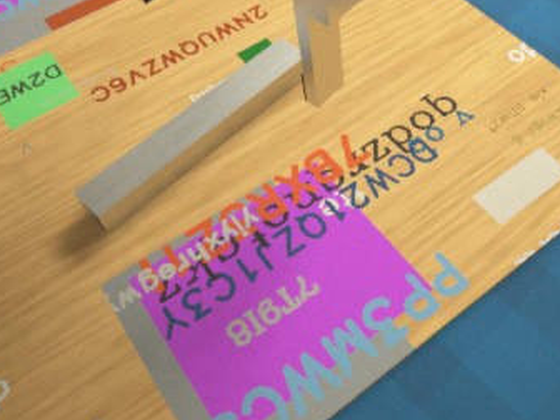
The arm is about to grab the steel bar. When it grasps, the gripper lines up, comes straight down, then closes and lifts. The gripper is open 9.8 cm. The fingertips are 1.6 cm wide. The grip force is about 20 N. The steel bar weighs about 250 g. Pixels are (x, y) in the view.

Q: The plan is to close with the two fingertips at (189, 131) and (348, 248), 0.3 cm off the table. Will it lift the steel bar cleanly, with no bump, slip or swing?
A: No
